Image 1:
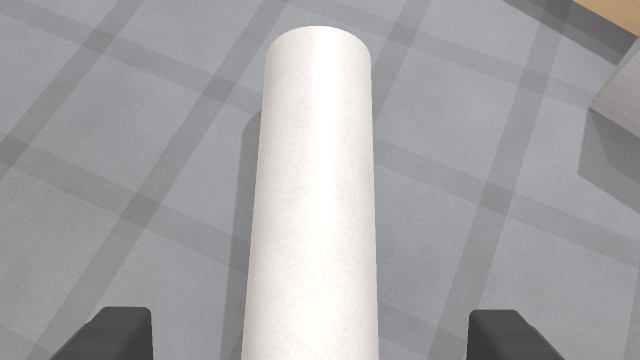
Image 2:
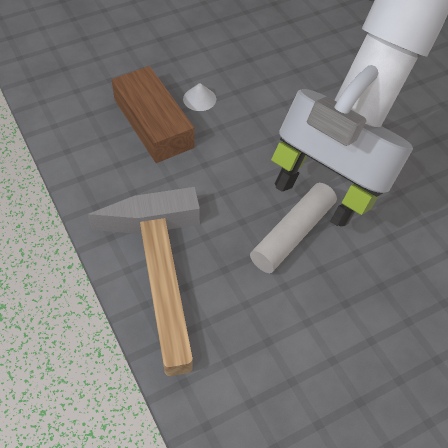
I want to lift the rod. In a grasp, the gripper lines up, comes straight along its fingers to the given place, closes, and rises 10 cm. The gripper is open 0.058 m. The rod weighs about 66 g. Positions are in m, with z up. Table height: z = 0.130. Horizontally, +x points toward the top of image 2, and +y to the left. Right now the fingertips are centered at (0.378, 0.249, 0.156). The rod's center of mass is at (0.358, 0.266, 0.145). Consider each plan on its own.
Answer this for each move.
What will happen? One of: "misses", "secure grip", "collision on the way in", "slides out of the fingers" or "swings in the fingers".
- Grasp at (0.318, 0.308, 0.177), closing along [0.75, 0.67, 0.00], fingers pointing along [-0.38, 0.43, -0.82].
misses
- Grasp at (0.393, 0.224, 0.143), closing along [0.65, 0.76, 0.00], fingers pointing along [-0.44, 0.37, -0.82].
secure grip
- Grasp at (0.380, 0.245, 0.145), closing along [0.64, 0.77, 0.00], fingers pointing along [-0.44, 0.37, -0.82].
secure grip
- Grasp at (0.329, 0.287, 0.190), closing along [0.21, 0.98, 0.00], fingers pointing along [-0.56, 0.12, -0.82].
misses
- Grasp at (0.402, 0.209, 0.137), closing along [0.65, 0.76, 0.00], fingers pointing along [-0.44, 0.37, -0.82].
collision on the way in
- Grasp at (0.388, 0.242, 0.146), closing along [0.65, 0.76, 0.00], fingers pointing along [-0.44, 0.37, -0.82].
secure grip
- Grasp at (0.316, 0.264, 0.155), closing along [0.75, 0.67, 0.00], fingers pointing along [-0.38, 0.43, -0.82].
collision on the way in
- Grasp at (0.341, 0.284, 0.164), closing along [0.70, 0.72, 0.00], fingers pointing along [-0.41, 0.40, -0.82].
slides out of the fingers
